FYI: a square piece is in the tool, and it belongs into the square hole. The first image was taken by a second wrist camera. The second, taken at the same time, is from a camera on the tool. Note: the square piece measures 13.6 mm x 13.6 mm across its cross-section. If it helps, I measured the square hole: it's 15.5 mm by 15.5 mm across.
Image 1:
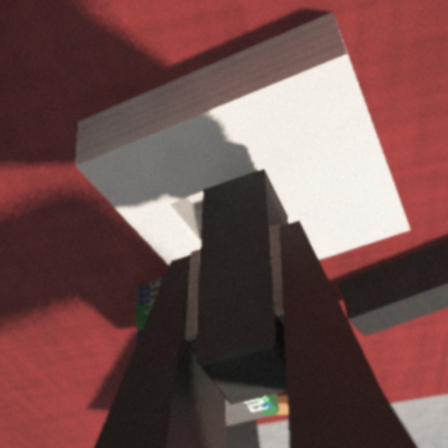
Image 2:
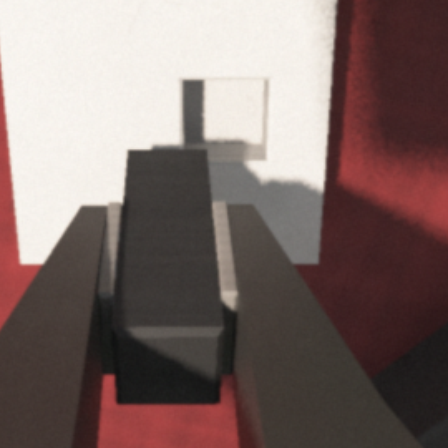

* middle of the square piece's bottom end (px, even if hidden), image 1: [246, 199]
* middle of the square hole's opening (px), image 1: [215, 214]
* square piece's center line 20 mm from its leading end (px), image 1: [248, 267]
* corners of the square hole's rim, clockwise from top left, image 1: [169, 206], [232, 182], [258, 221], [199, 242]
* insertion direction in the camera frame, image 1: [-0.10, -0.79, 0.60]
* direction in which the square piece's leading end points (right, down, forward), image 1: [0.00, -0.69, 0.72]
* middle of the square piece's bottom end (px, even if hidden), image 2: [167, 180]
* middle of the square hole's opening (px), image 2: [225, 122]
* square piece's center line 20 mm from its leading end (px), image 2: [167, 249]
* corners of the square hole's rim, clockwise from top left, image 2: [182, 80], [270, 80], [267, 162], [183, 162]
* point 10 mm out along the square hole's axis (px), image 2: [228, 140]
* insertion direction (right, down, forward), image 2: [0.02, -0.36, 0.93]
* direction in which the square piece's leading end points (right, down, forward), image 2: [-0.01, -0.53, 0.85]
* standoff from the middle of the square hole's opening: 6.7 mm
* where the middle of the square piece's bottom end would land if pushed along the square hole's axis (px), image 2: [168, 166]
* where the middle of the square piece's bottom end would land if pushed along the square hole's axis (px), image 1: [242, 176]
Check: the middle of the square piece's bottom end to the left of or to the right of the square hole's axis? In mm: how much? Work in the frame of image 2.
10.8 mm left
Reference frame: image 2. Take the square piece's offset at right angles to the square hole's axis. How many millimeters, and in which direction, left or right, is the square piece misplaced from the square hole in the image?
10.8 mm, left
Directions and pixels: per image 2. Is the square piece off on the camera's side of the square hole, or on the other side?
the other side
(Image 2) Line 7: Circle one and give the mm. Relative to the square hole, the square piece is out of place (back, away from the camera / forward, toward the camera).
Back, away from the camera, 8.1 mm
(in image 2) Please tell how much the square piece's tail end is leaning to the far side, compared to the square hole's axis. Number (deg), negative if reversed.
11
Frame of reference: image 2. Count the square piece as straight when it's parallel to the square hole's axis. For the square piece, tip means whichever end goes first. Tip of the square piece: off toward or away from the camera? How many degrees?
Toward, 11°
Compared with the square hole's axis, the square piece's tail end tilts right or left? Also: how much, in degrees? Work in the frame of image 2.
1° right
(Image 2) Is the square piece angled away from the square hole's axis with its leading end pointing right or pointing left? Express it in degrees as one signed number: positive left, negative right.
1
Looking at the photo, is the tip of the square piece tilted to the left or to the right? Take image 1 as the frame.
To the right.
